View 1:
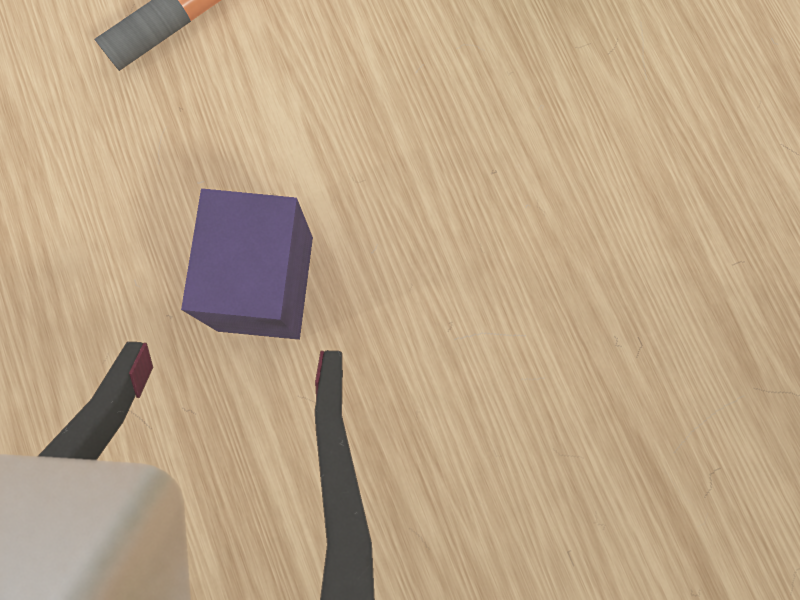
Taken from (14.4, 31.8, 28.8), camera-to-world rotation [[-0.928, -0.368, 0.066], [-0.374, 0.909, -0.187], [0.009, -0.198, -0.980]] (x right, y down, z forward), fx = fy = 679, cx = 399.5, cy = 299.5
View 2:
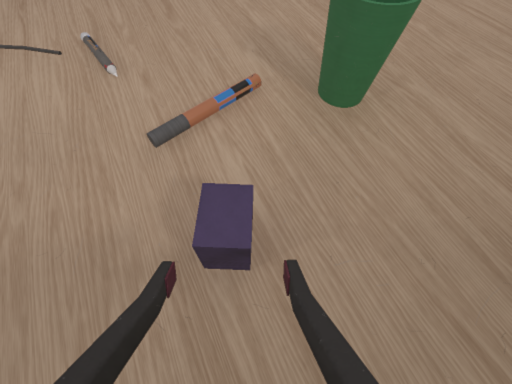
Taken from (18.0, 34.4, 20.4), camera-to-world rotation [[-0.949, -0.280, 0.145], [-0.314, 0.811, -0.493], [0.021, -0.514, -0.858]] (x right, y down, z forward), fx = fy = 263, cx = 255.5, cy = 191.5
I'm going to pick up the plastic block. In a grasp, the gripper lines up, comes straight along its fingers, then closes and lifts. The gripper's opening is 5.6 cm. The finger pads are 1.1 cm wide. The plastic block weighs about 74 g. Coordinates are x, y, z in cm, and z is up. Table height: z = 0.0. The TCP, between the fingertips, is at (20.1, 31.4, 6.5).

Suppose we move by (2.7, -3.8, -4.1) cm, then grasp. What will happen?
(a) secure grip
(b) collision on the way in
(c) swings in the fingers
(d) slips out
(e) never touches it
a

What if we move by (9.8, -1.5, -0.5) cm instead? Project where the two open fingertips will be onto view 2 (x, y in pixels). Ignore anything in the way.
(46, 197) and (137, 197)

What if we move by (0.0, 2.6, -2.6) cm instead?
(165, 327) and (266, 325)
